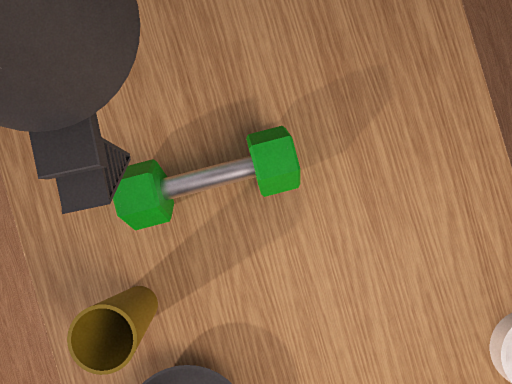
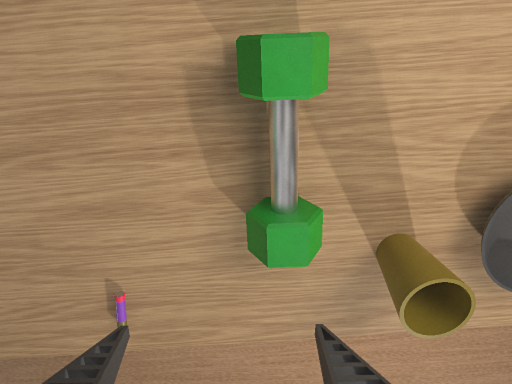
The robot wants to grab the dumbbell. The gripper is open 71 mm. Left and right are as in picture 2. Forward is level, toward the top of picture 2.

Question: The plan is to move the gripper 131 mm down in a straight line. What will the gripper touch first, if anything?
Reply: Nothing
